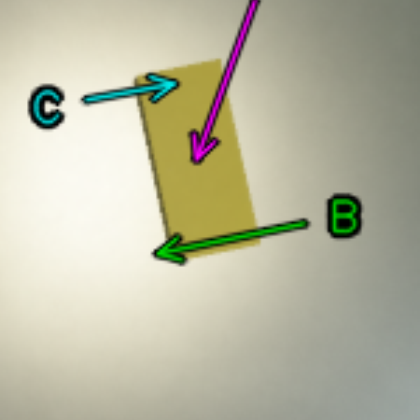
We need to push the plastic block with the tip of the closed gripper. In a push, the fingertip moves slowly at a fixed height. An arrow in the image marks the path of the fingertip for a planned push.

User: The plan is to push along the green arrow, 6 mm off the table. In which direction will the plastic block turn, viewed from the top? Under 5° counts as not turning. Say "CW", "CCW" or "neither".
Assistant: CW
